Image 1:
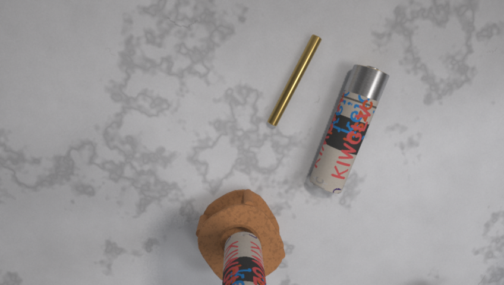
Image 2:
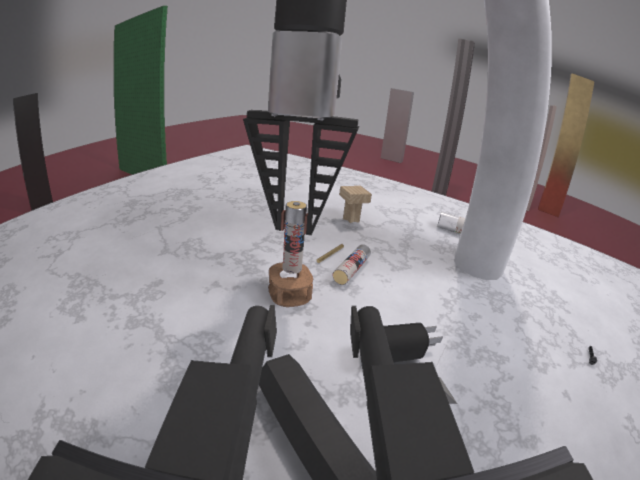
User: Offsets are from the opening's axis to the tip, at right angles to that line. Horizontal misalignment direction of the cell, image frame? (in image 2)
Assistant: right
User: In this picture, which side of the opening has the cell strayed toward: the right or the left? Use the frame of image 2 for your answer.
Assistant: It has strayed toward the right.
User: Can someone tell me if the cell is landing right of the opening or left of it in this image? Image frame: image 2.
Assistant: It's landing right of it.
